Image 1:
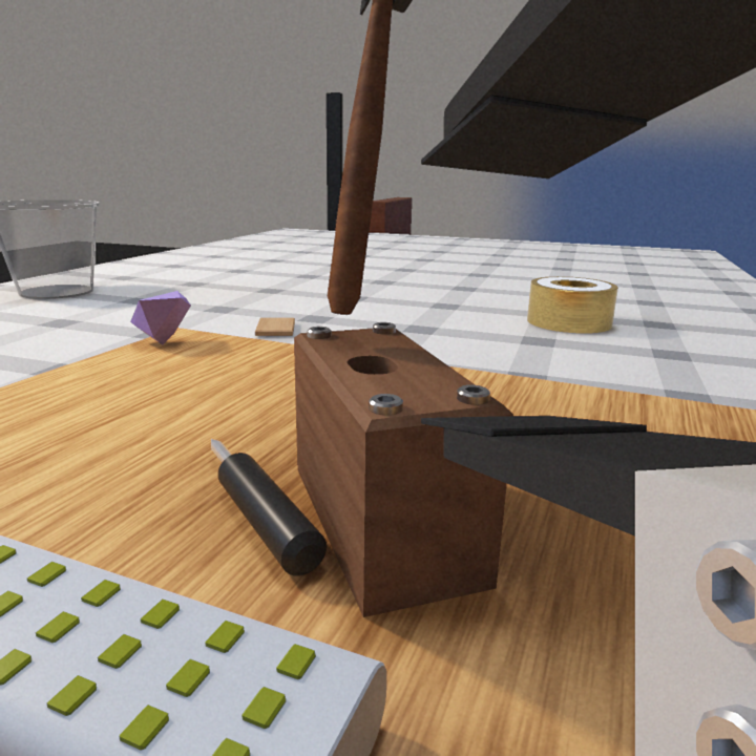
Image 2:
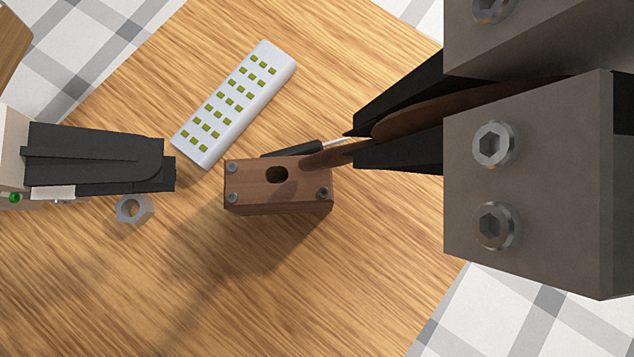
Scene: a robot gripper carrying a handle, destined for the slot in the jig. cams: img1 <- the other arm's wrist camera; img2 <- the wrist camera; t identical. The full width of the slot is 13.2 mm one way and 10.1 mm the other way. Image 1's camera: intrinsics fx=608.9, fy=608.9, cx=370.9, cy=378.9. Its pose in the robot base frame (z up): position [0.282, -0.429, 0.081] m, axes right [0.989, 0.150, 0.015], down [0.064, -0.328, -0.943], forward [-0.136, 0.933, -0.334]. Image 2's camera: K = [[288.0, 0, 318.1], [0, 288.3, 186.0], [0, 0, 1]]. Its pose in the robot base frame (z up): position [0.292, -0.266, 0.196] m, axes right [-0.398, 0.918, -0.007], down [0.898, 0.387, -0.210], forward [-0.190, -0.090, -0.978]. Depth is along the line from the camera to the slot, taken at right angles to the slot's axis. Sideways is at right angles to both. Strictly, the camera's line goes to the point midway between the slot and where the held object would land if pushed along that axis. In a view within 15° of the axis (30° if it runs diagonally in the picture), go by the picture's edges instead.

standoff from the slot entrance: 7.6 mm
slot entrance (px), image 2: (276, 174)
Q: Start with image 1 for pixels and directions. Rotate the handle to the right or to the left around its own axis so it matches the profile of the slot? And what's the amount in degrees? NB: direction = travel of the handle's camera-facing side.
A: right, 1 degree
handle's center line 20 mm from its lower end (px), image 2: (316, 162)
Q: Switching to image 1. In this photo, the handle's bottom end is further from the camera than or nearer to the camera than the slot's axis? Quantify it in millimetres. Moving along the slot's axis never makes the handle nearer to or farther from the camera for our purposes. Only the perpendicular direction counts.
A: further, 15.4 mm
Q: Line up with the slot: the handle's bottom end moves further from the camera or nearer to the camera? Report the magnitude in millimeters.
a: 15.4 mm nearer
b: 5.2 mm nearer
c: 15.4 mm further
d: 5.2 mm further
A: a
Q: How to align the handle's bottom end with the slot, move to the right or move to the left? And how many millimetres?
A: right, 7.1 mm
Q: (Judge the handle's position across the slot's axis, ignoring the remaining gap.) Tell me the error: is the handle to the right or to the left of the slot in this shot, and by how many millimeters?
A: To the left, 7.1 millimeters
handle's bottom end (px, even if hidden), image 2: (305, 165)
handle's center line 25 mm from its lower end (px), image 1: (355, 208)
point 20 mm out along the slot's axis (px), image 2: (270, 164)
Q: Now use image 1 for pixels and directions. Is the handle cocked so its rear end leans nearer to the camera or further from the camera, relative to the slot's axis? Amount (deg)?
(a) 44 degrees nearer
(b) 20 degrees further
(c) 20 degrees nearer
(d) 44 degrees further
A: b
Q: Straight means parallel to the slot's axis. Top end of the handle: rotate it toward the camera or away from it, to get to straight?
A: Toward
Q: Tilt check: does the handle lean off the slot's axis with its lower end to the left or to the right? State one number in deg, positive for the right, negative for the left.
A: -7
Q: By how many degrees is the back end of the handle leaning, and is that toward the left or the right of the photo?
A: 7°, toward the right.
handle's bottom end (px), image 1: (341, 313)
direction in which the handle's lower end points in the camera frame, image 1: [-0.13, 0.99, -0.02]
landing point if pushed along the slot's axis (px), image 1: (341, 344)
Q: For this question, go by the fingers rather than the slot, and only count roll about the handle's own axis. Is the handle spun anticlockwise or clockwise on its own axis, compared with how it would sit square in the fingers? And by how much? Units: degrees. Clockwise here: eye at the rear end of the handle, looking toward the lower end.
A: 0 degrees
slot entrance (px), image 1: (372, 364)
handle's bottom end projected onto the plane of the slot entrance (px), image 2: (306, 169)
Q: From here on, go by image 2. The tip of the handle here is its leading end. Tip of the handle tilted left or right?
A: Left
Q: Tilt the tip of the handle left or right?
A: Right
